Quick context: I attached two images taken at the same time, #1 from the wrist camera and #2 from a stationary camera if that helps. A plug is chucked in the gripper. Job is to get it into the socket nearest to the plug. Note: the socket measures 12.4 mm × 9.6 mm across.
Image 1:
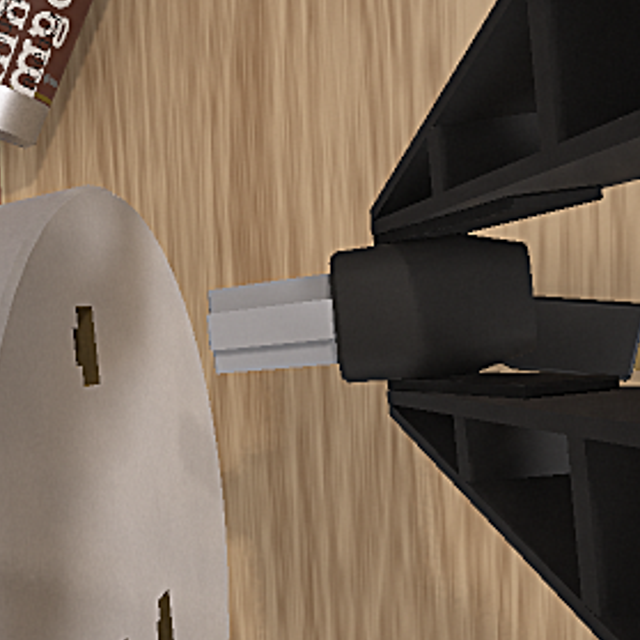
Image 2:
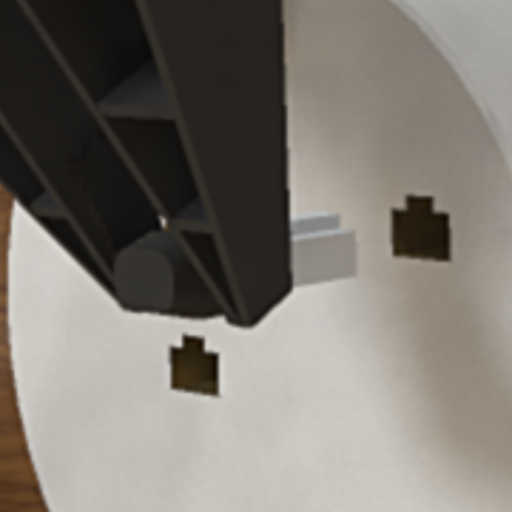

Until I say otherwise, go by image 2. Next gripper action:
It's lined up and straight, so guide it straight in.
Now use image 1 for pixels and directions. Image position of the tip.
(215, 331)
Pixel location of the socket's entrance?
(88, 346)
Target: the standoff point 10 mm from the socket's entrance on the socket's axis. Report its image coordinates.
(153, 338)
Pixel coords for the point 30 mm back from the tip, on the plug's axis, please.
(480, 301)
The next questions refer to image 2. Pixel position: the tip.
(329, 250)
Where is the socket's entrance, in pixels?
(420, 235)
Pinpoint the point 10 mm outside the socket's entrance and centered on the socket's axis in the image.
(373, 242)
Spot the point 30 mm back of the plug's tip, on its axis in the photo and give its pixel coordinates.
(169, 276)
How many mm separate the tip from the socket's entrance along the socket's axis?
18.7 mm
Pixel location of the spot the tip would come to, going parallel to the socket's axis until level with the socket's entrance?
(420, 235)
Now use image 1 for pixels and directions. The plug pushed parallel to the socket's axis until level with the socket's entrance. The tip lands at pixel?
(88, 346)
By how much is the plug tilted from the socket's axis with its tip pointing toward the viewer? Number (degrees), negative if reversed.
0
